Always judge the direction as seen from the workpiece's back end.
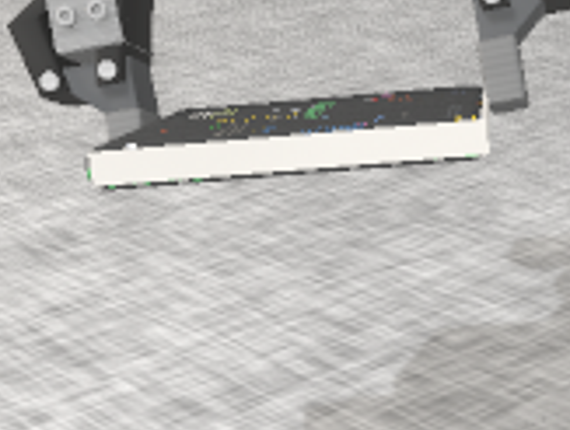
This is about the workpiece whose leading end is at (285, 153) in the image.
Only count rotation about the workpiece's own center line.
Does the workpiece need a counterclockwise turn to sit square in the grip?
no
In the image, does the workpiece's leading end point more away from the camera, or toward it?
toward
